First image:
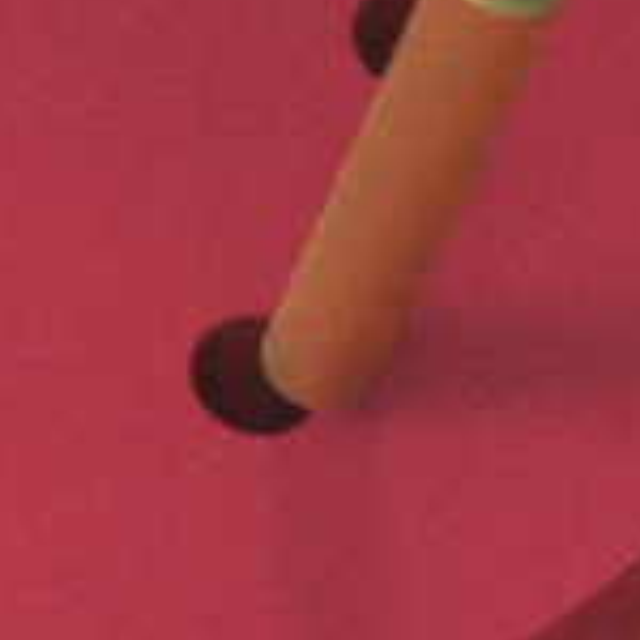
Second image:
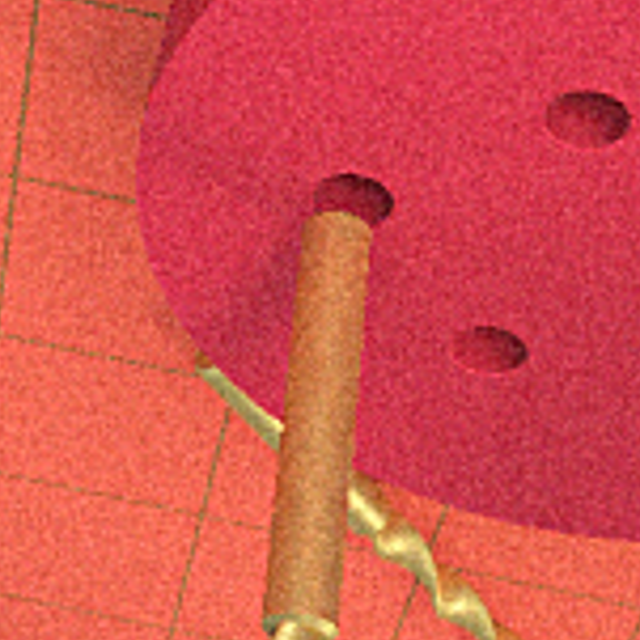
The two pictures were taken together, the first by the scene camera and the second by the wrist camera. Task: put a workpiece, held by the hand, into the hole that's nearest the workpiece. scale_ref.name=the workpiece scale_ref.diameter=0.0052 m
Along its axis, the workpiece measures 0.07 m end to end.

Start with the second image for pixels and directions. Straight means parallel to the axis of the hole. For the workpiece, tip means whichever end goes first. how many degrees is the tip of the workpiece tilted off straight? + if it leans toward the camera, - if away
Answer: +8°
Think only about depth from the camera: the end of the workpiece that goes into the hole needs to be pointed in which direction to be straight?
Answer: Away from the camera
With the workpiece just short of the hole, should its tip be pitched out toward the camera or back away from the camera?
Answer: Back away from the camera
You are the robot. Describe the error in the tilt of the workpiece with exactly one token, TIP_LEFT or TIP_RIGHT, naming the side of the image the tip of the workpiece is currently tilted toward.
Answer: TIP_LEFT
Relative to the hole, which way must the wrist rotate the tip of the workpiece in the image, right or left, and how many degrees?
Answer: Right, 2 degrees
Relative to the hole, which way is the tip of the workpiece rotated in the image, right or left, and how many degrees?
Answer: Left, 2 degrees
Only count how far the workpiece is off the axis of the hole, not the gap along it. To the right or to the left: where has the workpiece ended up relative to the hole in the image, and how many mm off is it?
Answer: To the left, 1.0 mm
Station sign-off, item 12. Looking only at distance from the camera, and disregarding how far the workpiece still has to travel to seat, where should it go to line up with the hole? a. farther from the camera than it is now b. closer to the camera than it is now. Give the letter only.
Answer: b
